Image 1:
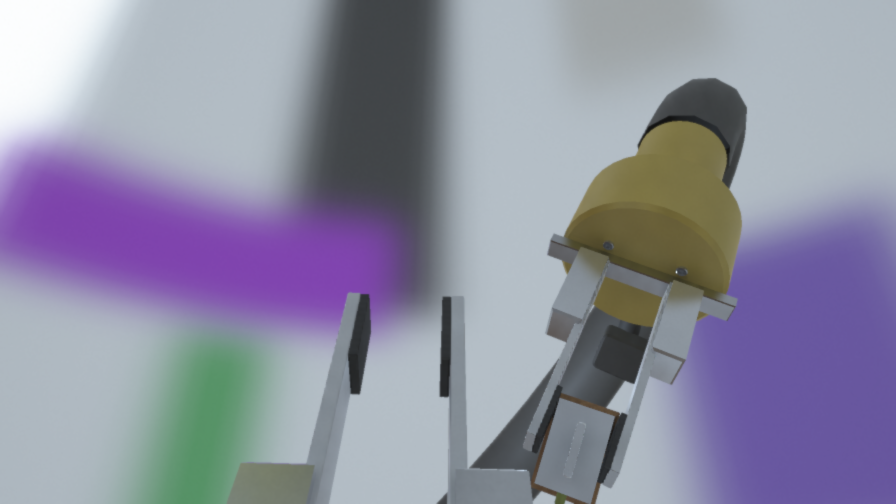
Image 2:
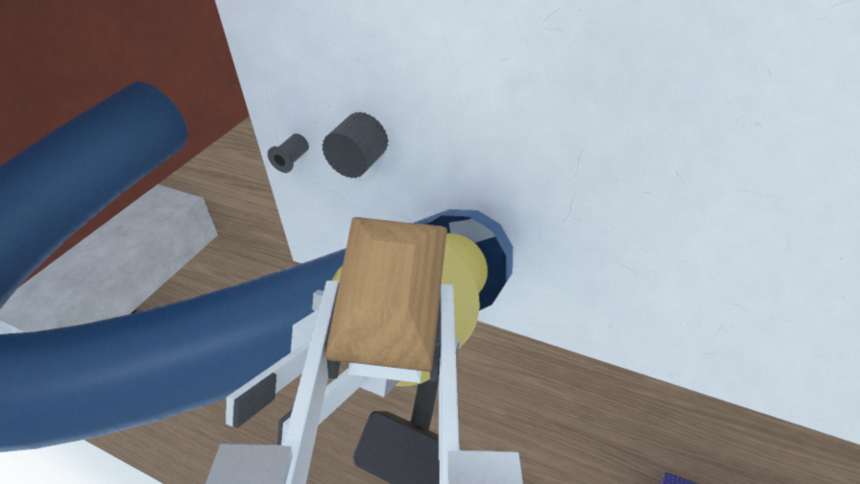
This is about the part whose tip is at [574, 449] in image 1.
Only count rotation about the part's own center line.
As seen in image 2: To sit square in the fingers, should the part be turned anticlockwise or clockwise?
anticlockwise
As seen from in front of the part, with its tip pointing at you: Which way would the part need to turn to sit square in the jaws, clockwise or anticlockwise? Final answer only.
clockwise
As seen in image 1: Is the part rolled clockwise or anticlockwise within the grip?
anticlockwise
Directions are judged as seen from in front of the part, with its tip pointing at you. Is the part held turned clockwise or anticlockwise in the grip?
anticlockwise
